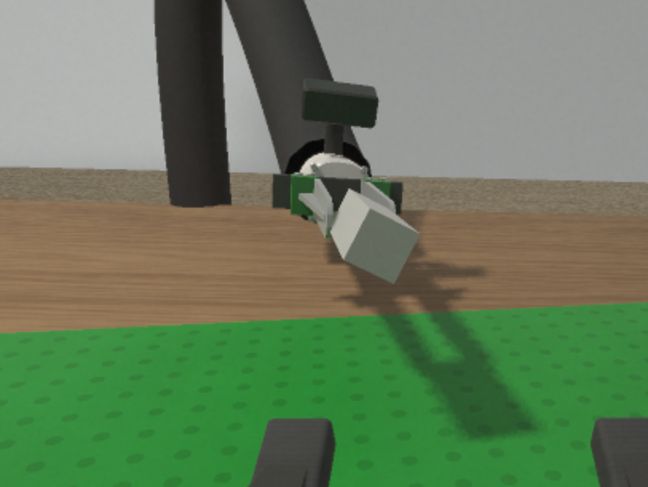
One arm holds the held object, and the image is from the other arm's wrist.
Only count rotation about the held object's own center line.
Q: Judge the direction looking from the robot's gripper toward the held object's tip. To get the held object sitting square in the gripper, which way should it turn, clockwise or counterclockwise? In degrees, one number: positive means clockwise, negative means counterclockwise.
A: 24.0
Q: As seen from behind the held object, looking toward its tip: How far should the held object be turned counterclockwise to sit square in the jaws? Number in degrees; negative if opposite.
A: -24.0
